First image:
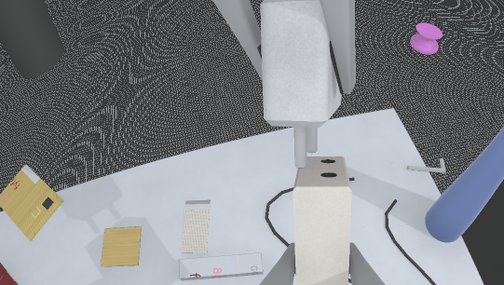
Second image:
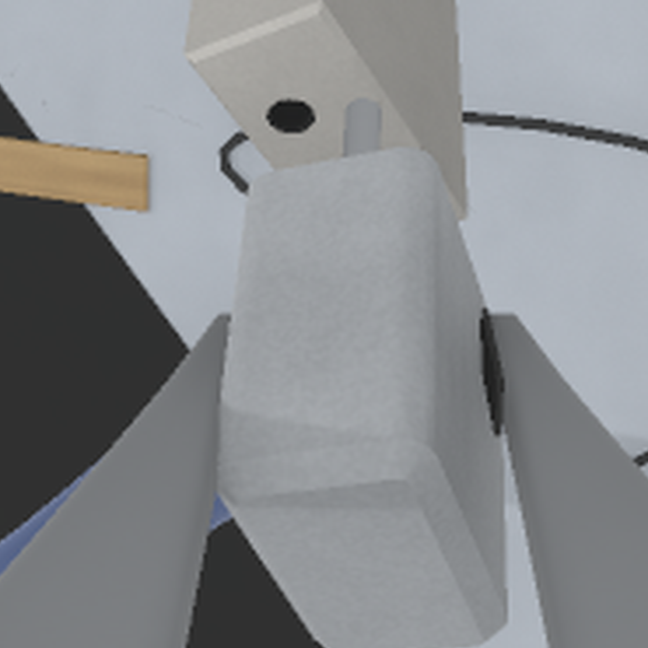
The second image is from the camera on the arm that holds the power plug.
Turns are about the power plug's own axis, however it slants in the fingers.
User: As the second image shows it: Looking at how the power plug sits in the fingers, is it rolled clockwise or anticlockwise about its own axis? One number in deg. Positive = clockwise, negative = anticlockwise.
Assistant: -16.2
